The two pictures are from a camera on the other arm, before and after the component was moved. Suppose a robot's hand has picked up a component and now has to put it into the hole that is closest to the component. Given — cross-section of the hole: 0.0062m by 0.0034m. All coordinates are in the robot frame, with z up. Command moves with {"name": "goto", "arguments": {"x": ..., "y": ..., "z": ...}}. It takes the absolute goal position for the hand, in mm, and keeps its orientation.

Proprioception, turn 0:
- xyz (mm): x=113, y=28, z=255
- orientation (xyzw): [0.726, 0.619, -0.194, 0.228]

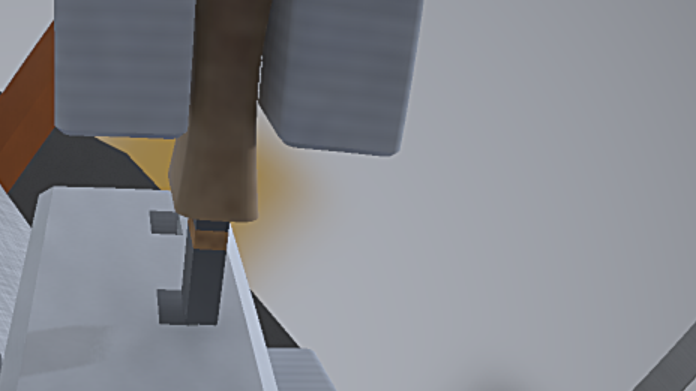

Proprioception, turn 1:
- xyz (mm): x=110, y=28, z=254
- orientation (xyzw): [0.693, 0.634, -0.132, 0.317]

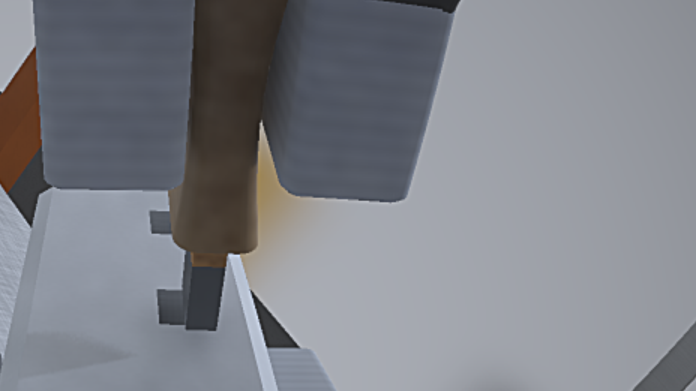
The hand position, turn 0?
x=113, y=28, z=255
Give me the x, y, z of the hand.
x=110, y=28, z=254
